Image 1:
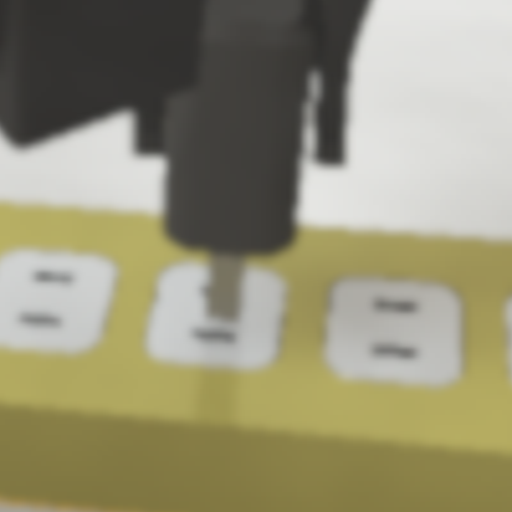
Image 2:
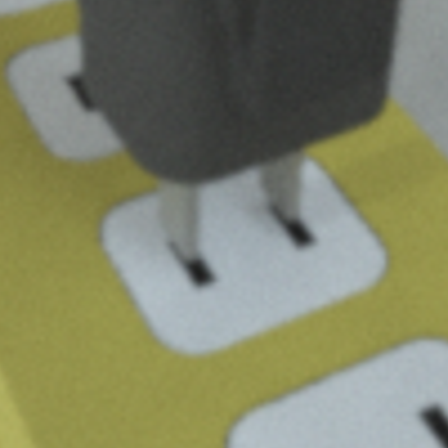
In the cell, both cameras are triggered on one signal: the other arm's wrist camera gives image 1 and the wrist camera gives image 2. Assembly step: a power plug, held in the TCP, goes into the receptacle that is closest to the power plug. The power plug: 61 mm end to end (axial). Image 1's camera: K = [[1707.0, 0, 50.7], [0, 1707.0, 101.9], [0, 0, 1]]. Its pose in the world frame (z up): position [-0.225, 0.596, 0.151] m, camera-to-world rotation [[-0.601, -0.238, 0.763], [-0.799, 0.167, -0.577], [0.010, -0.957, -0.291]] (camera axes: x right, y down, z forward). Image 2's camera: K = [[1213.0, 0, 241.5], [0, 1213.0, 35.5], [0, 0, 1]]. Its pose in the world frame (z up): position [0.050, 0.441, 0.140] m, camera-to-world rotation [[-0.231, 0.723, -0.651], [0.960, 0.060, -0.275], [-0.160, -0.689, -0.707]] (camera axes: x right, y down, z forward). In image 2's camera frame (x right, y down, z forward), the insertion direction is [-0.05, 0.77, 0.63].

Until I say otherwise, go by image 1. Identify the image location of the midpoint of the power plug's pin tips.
(225, 298)
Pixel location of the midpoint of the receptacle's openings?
(217, 313)
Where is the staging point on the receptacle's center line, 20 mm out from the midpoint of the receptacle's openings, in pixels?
(219, 219)
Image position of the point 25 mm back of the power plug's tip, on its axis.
(233, 179)
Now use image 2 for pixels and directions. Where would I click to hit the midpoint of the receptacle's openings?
(242, 242)
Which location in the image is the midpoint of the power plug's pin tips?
(229, 222)
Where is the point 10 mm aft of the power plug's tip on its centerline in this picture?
(232, 156)
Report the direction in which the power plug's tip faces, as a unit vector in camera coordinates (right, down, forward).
[-0.03, 0.80, 0.60]
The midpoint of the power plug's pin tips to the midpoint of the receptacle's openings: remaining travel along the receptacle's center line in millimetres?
2.6 mm
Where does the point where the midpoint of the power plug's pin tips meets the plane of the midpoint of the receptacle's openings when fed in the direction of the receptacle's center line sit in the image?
(228, 237)
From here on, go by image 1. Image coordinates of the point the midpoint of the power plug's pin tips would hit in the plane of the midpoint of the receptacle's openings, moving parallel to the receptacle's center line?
(225, 309)
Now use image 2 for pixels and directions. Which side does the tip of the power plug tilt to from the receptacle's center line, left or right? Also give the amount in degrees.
1 degree right
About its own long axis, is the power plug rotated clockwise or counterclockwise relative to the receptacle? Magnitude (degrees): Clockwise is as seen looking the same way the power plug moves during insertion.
2 degrees counterclockwise
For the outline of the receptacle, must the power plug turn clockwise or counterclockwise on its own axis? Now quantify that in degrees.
2 degrees clockwise
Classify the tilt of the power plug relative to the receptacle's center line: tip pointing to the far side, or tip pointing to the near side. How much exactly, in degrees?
2 degrees to the near side
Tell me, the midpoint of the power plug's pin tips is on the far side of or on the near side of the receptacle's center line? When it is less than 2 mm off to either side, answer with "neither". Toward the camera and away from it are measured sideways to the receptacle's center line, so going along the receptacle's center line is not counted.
neither
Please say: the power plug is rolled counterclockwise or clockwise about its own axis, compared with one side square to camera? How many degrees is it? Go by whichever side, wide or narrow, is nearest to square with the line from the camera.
31 degrees counterclockwise
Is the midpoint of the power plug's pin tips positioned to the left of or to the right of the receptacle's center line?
Left
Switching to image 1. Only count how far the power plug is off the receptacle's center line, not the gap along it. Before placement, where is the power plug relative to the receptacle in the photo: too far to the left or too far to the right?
It's too far to the right.
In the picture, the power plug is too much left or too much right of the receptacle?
Too much right
